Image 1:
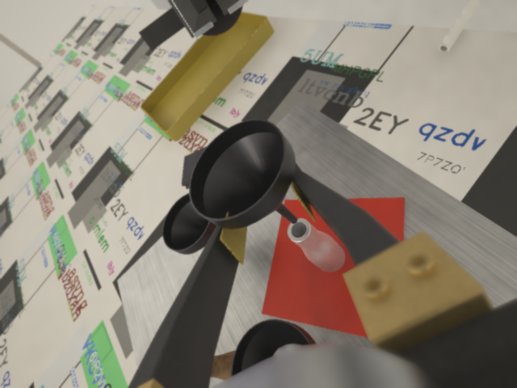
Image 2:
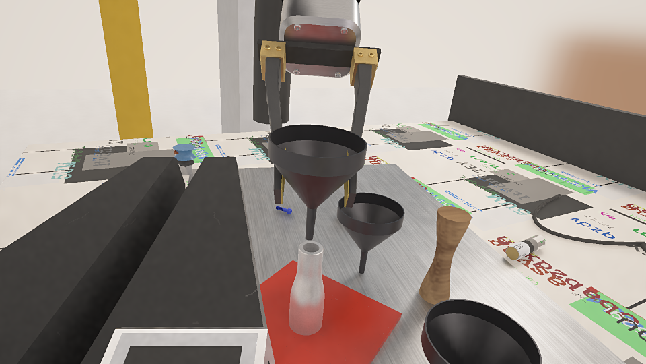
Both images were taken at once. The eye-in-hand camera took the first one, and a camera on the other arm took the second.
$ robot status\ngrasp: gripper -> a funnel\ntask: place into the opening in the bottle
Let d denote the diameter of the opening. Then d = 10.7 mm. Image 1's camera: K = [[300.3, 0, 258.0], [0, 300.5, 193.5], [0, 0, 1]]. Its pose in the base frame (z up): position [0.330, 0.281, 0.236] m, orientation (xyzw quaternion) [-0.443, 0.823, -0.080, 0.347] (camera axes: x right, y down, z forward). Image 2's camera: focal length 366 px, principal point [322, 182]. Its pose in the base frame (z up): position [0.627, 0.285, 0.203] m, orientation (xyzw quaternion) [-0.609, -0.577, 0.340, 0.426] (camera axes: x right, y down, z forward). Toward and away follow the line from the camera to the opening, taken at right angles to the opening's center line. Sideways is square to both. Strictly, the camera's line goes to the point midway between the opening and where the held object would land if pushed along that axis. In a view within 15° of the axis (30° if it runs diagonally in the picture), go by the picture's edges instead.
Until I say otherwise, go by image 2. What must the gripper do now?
Move the funnel 1.8 mm to the right and 2.6 mm further from the camera. Then slide it straight in.
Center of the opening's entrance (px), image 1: [298, 229]
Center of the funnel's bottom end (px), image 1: [294, 220]
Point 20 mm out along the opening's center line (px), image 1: [285, 218]
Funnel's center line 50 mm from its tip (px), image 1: [251, 182]
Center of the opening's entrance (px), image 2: [311, 247]
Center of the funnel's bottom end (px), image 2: [309, 238]
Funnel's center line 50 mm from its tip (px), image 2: [315, 165]
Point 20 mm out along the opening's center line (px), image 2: [313, 220]
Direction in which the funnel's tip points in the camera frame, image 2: [-0.09, 0.90, 0.43]
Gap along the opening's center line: 8.7 mm
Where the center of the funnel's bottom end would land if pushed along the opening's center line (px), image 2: [308, 249]
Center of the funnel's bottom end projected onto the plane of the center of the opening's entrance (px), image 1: [299, 225]
